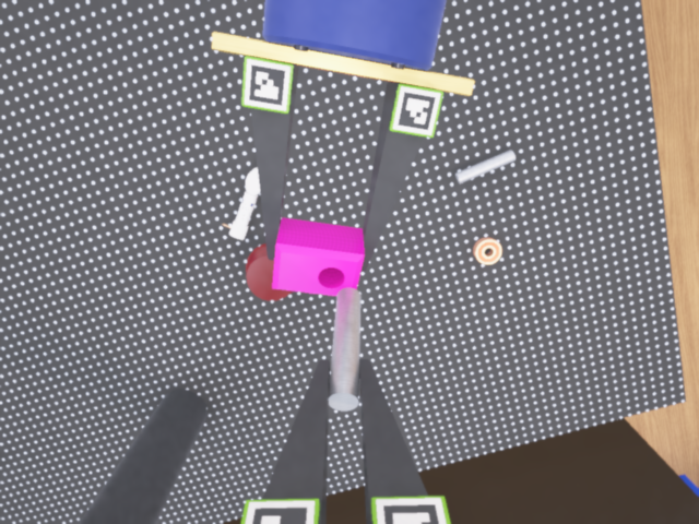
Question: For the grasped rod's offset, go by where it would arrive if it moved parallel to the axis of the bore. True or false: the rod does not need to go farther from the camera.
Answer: True

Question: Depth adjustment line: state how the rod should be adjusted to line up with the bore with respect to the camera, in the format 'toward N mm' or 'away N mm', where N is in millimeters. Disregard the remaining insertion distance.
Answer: toward 10 mm

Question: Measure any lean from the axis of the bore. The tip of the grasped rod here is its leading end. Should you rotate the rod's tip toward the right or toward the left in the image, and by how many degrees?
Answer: Toward the left, 3°

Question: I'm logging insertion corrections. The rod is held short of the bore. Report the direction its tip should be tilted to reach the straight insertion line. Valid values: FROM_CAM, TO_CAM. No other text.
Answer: FROM_CAM

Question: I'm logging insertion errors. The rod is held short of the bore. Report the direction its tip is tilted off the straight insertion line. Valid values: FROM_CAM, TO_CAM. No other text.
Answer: TO_CAM

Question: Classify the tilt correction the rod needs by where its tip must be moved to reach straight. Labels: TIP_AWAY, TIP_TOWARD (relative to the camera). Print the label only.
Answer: TIP_AWAY

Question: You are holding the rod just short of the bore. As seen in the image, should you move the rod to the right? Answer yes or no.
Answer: No

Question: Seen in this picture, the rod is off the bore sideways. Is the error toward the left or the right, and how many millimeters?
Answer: Toward the right, 8 mm

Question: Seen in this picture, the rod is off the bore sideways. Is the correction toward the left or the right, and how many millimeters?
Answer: Toward the left, 8 mm
